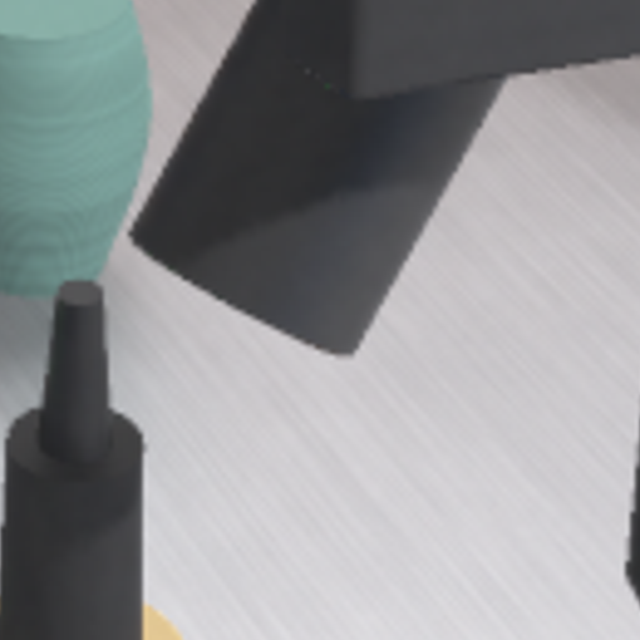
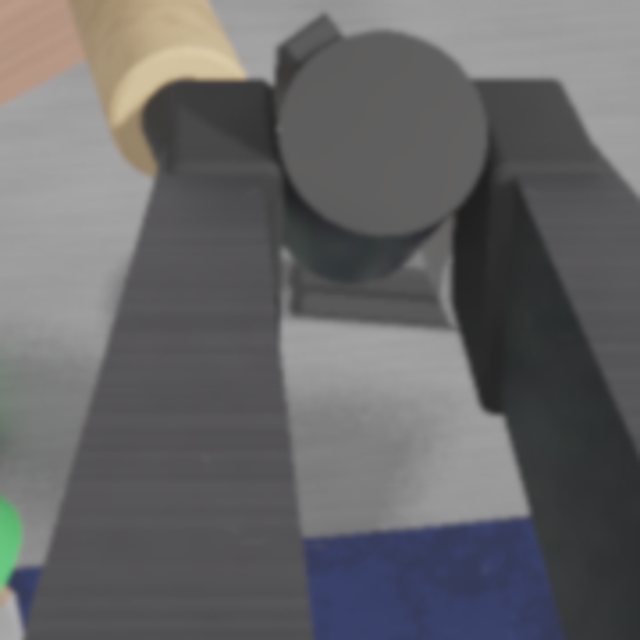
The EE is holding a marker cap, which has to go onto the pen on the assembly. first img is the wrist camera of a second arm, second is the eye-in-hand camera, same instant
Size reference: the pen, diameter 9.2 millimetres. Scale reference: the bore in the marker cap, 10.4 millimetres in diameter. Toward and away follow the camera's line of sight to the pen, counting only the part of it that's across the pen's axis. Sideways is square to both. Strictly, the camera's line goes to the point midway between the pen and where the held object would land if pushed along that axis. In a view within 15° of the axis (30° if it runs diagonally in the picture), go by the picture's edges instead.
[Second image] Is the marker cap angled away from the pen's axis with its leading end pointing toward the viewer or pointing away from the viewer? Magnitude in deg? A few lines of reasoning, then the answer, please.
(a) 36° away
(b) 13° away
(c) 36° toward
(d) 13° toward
Leading end at (351,203)
30 mm back along its center line: (374,151)
If it were straight, that would be at (453,388)
The difference has a component of 202.4 px toward the viewer
At about 11.4 px/mm, that's 202.4 / 11.4 = 17.8 mm
Its rear end leans asin(17.8 / 30) = 36° that way, so its leading end points away from the viewer
Answer: a

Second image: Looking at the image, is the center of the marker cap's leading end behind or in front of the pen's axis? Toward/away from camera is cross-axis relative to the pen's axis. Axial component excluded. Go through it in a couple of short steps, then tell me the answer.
The second image: leading end at (351,203), pen at (236,242)
The first image: leading end at (238,297), pen at (79,292)
Let g be the gap along the axis, d the offset away from the second image's camera, and s the offset to the right in the second image
s ≈ 10.8 mm
In the second image it looks 0.7 mm out along the axis: 0.51 g + 0.86 d - 0.05 s = 0.7
In the first image it looks 0.0 mm out along the axis: 0.83 g - 0.42 d - 0.36 s = 0.0
Solving: g = 4.2 mm, d = -1.0 mm
Answer: in front

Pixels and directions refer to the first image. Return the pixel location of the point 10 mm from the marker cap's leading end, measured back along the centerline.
(324,142)

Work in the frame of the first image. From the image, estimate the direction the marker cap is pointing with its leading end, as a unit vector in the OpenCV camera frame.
[-0.46, 0.88, 0.12]

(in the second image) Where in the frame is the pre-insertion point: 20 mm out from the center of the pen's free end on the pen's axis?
(285,360)

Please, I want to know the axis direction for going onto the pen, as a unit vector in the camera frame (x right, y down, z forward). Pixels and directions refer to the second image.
[-0.17, -0.38, 0.91]

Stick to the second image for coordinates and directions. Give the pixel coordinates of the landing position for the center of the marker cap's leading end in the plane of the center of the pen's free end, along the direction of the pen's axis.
(339,181)

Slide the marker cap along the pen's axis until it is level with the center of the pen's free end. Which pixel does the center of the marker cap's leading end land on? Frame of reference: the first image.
(234,358)
